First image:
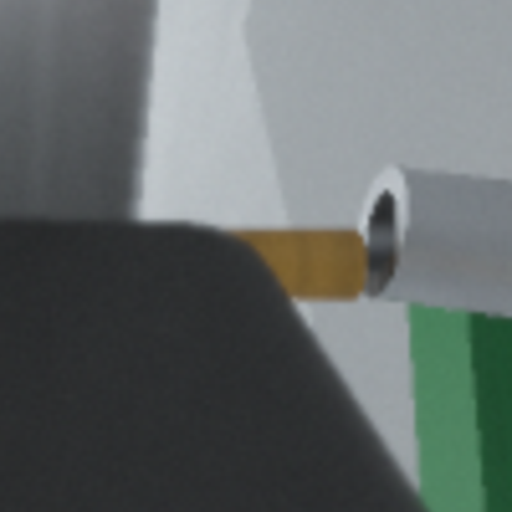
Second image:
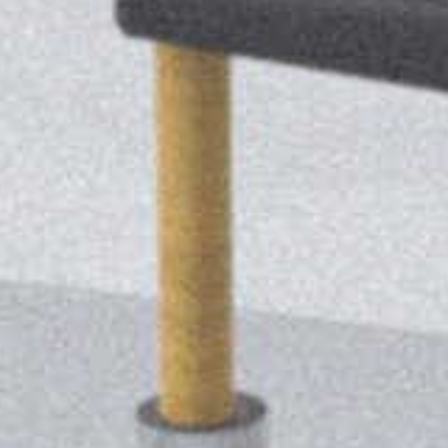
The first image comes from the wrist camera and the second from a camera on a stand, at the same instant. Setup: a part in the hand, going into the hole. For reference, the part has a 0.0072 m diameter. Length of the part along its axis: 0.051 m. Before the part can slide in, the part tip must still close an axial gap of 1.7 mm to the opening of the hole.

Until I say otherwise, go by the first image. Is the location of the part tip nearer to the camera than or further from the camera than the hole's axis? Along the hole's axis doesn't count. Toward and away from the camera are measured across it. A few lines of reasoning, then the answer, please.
The first image: tip at (354, 264), hole at (380, 232)
The second image: tip at (197, 407), hole at (201, 410)
Let g be the gap along the axis, d the offset away from the first image's camera, and s the offset downward in the first image
s ≈ 3.4 mm
In the first image it looks 1.9 mm out along the axis: 0.95 g + 0.33 d = 1.9
In the second image it looks -0.5 mm across the axis (right is positive): -0.99 d + 0.15 s = -0.5
Solving: g = 1.6 mm, d = 1.0 mm
So: Further

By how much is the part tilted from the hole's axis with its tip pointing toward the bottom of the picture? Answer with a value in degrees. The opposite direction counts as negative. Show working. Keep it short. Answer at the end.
Tip at (354, 264)
10 mm back along its center line: (251, 263)
If it were straight, that would be at (252, 251)
The difference has a component of 12.2 px toward the bottom of the picture
At about 10.16 px/mm, that's 12.2 / 10.16 = 1.2 mm
Its tail end leans asin(1.2 / 10) = 7° that way, so its tip points toward the top of the picture
So: -7

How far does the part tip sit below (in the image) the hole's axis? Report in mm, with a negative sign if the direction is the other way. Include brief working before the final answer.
Tip at (354, 264), hole at (380, 232)
Gap along the axis ≈ 1.7 mm
Pushed straight in, it lands at (371, 266)
Its miss has a component of 35.2 px toward the bottom of the picture
Scale that way ≈ 10.25 px/mm
Offset = 35.2 / 10.25 = 3.4 mm
So: 3.4
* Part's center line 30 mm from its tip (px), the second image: (193, 115)
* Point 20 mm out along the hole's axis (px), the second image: (195, 213)
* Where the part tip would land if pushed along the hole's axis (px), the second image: (197, 423)

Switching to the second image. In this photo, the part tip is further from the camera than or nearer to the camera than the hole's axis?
Nearer

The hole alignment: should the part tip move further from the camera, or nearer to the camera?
Further

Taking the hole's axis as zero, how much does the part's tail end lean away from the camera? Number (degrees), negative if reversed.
-7

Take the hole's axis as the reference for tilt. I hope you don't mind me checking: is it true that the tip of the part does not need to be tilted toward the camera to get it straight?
No
